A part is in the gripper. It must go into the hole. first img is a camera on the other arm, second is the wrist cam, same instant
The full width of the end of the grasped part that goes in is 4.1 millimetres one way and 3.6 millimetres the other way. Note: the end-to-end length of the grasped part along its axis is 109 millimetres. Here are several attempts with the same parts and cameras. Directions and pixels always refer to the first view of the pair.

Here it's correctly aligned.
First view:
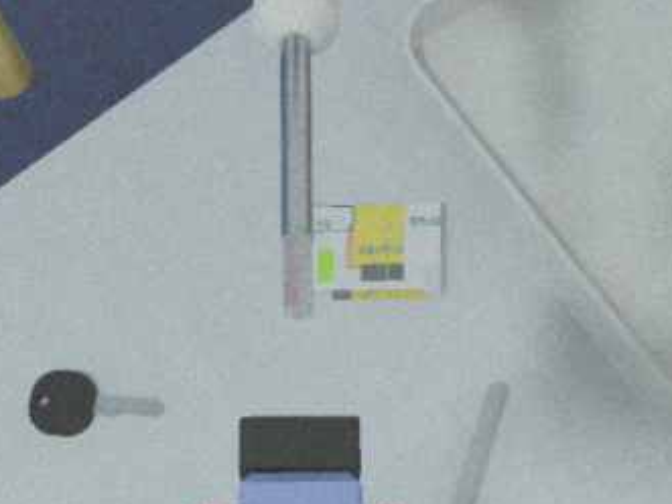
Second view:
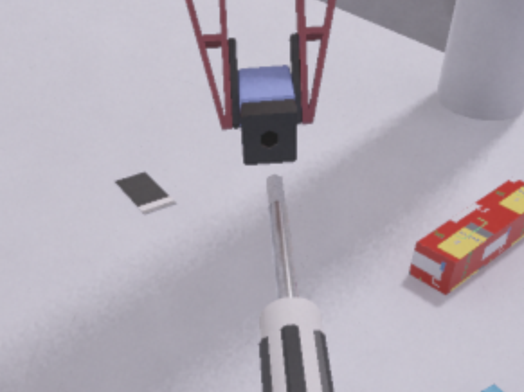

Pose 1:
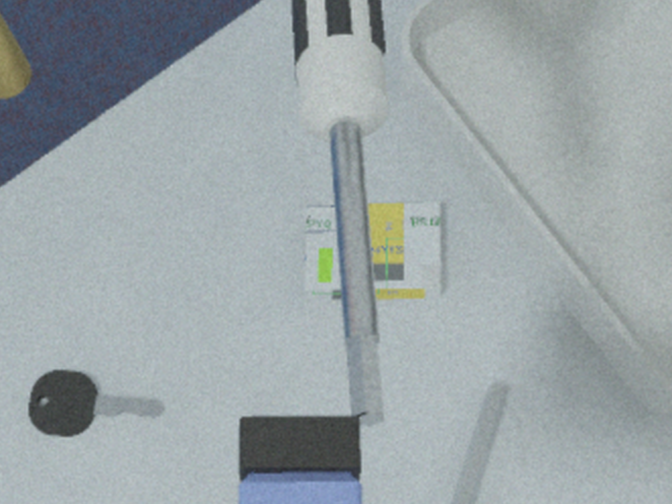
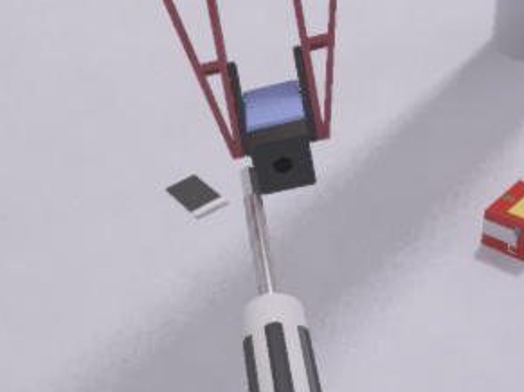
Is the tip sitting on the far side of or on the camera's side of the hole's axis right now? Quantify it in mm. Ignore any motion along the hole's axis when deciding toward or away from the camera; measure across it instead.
1.3 mm to the camera's side
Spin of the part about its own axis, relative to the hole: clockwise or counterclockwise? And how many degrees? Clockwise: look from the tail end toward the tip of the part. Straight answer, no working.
10° clockwise

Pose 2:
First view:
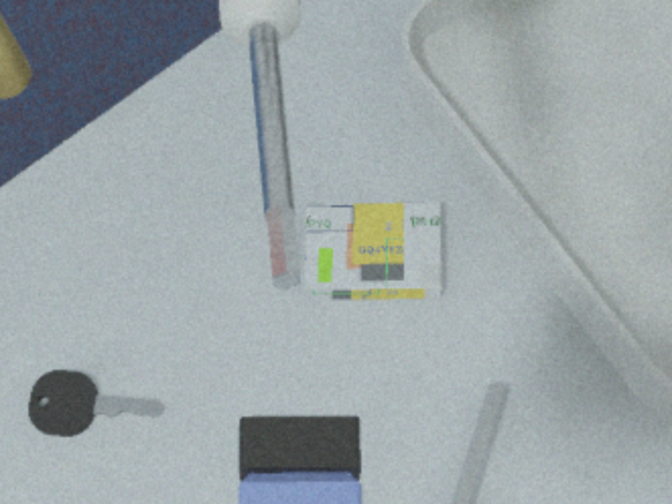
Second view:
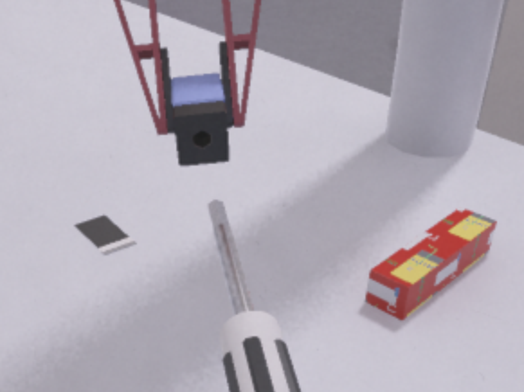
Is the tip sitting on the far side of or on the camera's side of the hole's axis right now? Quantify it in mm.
4.4 mm to the far side

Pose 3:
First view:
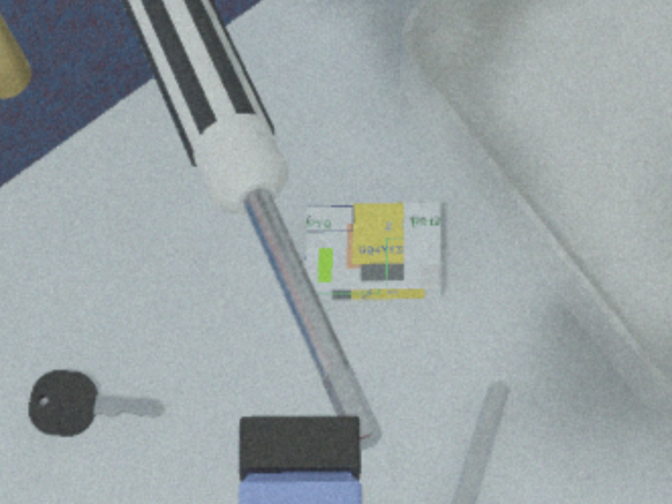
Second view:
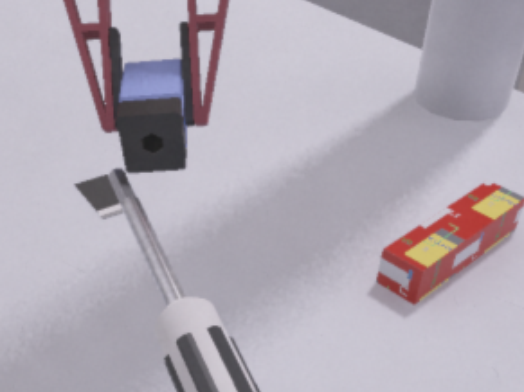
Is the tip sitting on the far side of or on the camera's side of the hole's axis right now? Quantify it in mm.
5.9 mm to the far side
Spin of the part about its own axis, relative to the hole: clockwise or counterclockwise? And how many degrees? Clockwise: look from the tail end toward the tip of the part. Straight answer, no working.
18° counterclockwise
